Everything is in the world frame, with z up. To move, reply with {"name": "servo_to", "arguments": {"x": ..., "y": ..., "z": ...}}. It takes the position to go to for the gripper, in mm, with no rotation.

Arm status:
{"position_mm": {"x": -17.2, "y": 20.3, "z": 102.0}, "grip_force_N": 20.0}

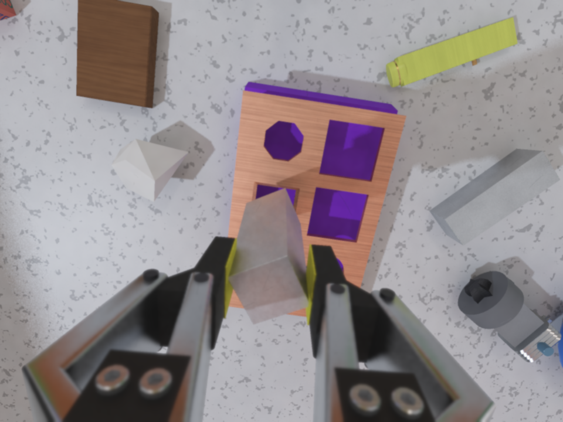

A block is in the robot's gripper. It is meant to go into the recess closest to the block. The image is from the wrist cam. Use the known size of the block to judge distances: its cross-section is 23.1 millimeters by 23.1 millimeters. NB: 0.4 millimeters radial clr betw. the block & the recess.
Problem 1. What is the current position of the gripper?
{"x": -17.2, "y": 20.3, "z": 102.0}
